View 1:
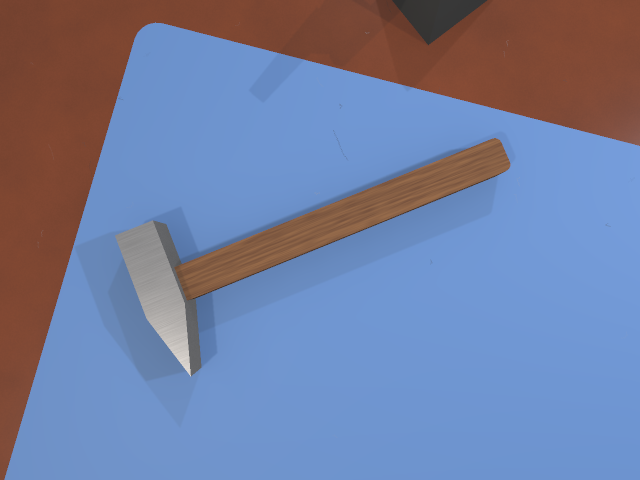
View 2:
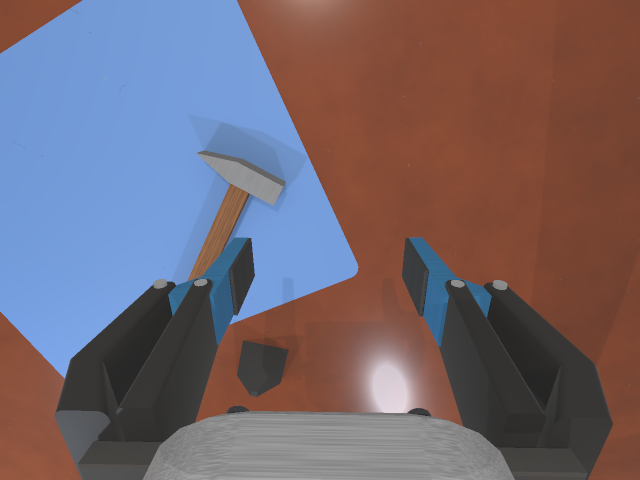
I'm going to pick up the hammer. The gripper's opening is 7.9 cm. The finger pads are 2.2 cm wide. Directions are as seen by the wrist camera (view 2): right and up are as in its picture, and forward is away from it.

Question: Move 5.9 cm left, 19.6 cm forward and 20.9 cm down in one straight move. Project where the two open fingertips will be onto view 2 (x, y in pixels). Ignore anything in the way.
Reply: [236, 432] and [306, 433]

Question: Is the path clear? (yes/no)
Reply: yes
